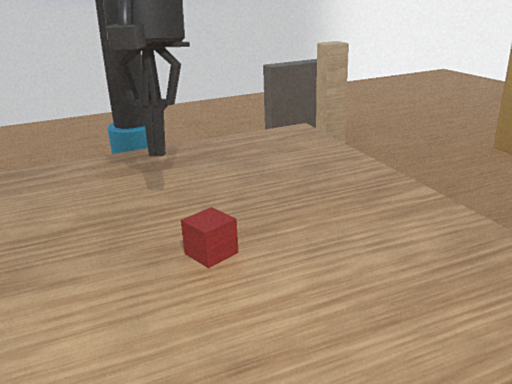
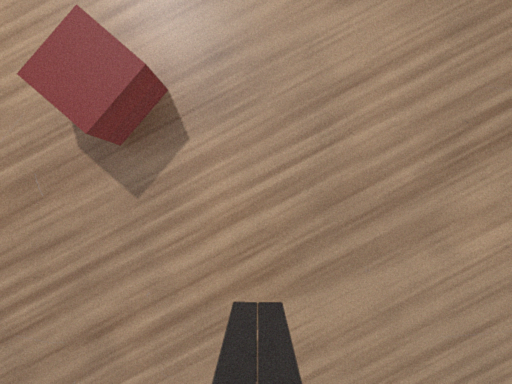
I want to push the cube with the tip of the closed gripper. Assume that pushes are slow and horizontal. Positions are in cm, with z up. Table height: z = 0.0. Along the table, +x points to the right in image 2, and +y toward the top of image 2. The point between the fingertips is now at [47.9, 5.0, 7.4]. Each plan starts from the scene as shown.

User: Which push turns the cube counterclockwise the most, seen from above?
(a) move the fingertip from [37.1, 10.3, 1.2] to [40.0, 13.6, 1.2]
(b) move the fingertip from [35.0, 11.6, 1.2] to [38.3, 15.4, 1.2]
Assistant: (a)

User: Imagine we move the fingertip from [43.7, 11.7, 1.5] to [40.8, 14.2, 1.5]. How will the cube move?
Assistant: It slides along with almost no turn.
